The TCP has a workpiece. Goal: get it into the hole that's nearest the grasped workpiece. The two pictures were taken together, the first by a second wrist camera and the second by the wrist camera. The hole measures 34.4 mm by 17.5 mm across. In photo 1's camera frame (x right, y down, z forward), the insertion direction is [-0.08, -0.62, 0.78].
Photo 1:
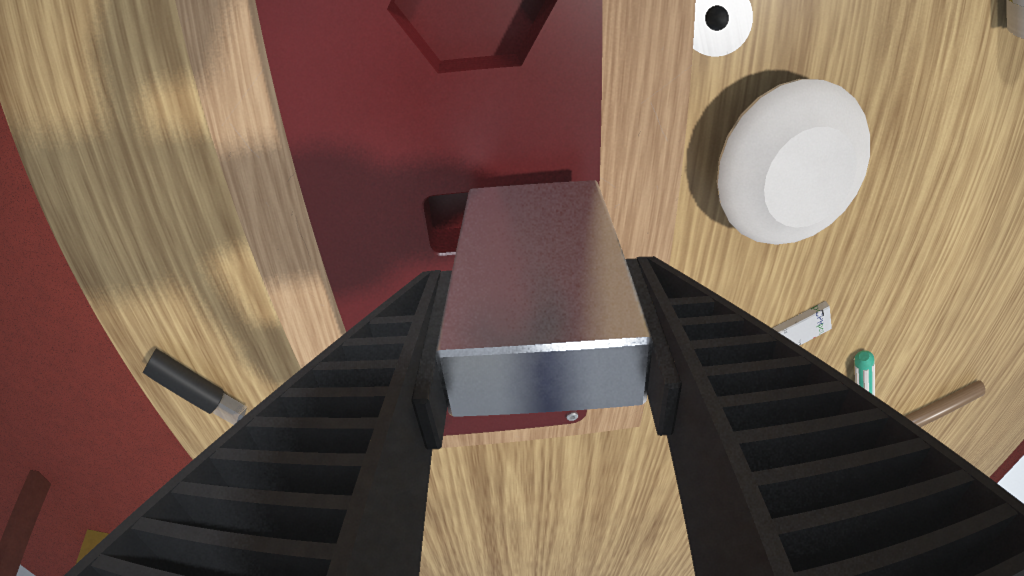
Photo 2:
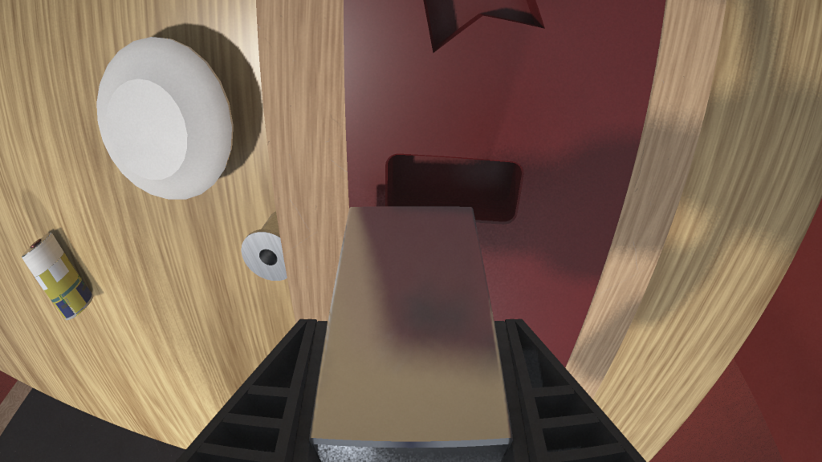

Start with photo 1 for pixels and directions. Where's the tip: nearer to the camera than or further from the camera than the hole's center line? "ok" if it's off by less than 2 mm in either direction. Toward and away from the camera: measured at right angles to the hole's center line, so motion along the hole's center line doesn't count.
Nearer
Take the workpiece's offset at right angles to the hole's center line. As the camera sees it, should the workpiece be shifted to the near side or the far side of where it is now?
the far side
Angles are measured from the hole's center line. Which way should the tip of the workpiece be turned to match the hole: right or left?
Left
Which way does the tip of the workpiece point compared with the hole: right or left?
Right
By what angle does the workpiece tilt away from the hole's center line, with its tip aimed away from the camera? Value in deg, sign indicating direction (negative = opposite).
6
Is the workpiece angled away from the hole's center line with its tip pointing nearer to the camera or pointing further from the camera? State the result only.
Further
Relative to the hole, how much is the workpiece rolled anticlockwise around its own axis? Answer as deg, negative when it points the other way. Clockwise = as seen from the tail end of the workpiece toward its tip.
1
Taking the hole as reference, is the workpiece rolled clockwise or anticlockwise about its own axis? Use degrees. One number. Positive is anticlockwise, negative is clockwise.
1
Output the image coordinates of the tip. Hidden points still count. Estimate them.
(534, 208)
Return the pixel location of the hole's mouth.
(492, 221)
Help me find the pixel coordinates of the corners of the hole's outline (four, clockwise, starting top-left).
(421, 198), (558, 185), (559, 243), (431, 255)
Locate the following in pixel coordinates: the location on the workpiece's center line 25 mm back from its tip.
(538, 261)
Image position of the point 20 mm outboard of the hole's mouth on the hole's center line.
(497, 266)
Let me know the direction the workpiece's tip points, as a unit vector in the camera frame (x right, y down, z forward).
[0.01, -0.54, 0.84]
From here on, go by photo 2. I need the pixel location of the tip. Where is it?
(410, 226)
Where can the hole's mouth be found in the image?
(453, 190)
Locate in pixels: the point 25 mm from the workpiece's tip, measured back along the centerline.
(410, 300)
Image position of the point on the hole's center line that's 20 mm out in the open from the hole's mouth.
(453, 230)
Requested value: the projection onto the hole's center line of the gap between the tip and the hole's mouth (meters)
0.008
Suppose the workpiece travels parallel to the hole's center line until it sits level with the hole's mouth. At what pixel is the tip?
(413, 211)
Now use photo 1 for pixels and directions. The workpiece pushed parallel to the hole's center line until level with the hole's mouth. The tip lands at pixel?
(531, 193)
